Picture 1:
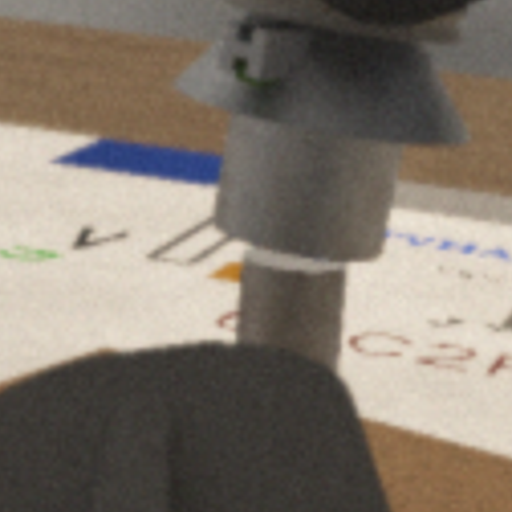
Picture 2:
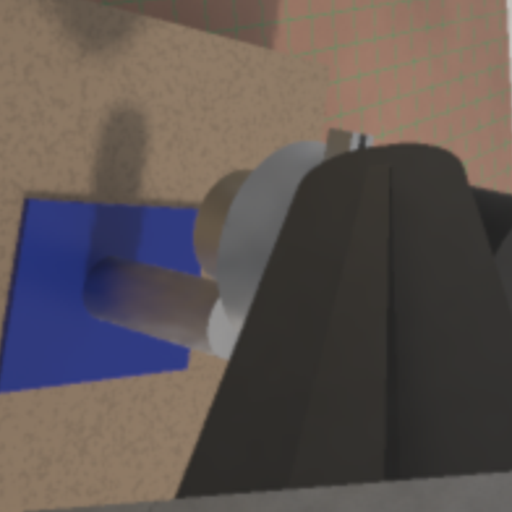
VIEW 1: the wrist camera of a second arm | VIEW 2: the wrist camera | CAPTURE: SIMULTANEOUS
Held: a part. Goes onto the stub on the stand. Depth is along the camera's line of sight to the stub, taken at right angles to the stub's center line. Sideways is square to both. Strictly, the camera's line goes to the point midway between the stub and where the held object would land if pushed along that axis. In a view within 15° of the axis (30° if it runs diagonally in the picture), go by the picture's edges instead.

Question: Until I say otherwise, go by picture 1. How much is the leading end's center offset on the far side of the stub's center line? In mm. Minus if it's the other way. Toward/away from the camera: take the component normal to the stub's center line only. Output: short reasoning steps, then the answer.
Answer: Picture 1: leading end at [296, 238], stub at [295, 257]
Picture 2: leading end at [237, 225], stub at [233, 322]
Let g be the gap along the axis, d the offset away from picture 1's camera, and s the offset to the right in picture 1
s ≈ -0.1 mm
In picture 1 it looks 2.2 mm out along the axis: 0.97 g + 0.24 d = 2.2
In picture 2 it looks -15.9 mm across the axis (down is positive): 0.74 d + 0.67 s = -15.9
Solving: g = 7.6 mm, d = -21.4 mm
=> -21.4

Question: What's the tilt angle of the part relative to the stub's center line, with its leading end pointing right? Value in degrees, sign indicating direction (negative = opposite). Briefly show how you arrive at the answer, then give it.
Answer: Leading end at [296, 238]
20 mm back along its center line: [328, 68]
If it were straight, that would be at [311, 66]
The difference has a component of 17.4 px right
At about 8.87 px/mm, that's 17.4 / 8.87 = 2.0 mm
Its tail end leans asin(2.0 / 20) = 6° that way, so its leading end points left
=> -6
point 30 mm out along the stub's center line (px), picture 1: [315, 18]
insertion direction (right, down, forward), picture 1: [-0.06, 0.98, 0.18]
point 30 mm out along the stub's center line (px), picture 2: [362, 358]
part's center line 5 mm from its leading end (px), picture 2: [256, 231]
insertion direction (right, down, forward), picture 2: [-0.78, -0.01, 0.63]
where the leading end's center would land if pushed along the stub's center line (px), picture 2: [207, 219]
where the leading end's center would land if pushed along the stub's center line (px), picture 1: [290, 301]

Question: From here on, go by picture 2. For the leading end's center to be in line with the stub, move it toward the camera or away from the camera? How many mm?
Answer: away, 13.4 mm
